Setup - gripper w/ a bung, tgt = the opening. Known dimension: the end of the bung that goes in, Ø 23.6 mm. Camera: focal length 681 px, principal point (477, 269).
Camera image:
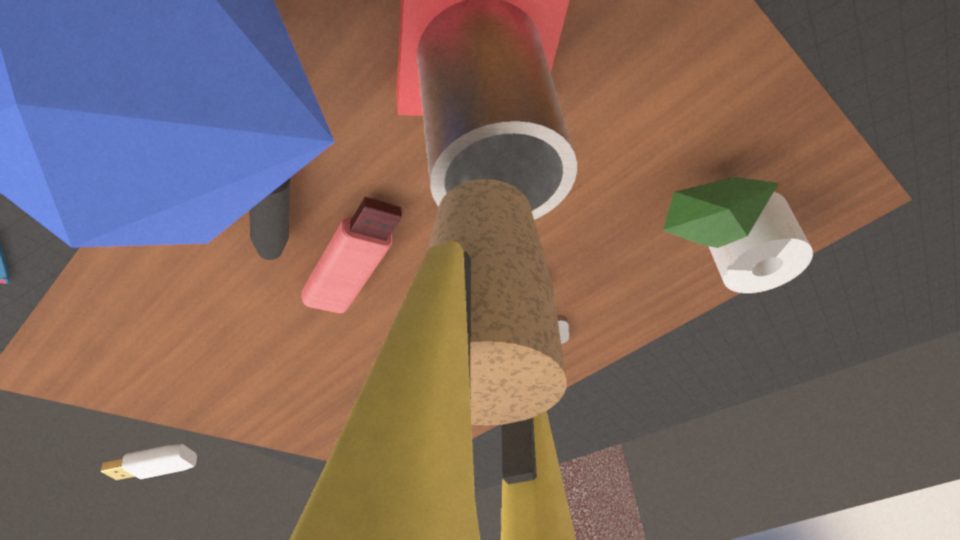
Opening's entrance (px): (504, 179)
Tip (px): (484, 214)
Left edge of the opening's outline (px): (445, 190)
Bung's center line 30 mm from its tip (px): (486, 342)
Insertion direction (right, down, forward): [-0.12, -0.79, 0.60]
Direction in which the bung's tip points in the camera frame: [0.00, -0.76, 0.65]
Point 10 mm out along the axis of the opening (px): (511, 216)
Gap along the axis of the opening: 7.4 mm
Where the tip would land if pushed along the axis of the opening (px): (479, 186)

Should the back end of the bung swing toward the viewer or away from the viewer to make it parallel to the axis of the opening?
Away

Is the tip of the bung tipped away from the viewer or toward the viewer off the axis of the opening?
Away

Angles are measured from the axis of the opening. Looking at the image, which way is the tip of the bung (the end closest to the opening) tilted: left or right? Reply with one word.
right

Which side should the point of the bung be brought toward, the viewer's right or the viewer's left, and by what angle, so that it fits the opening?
The viewer's left, 6.1°
